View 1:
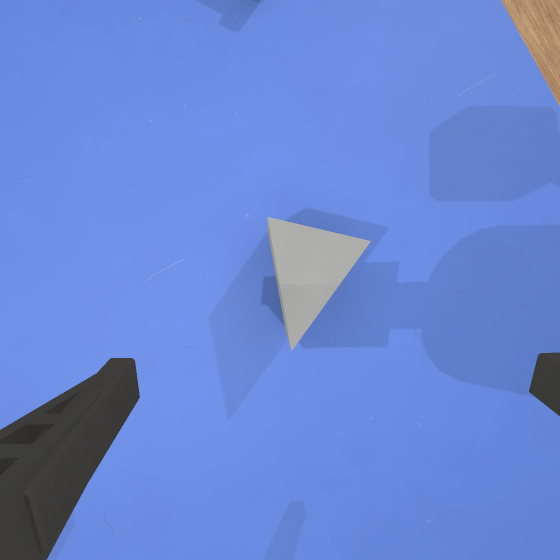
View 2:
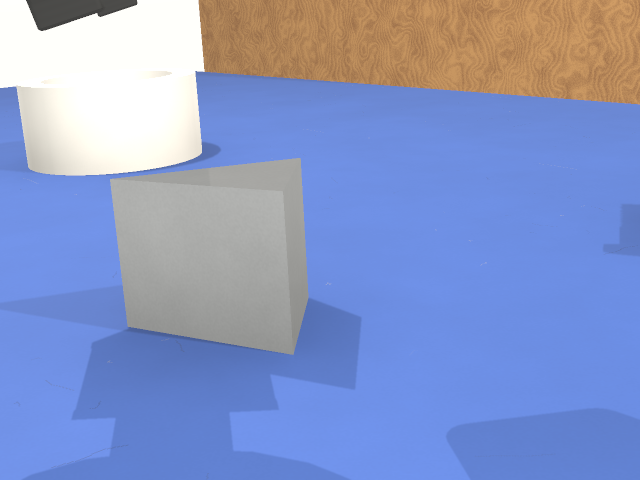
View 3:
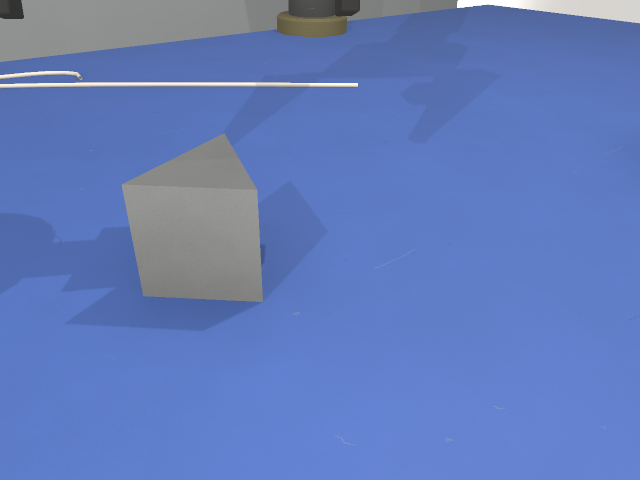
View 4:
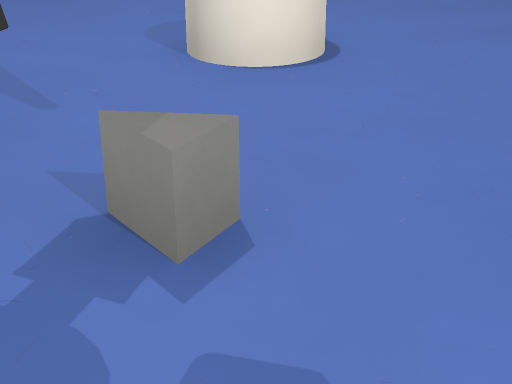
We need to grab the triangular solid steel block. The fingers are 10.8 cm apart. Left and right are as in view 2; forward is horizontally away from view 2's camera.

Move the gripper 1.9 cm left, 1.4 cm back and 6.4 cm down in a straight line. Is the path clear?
Yes.
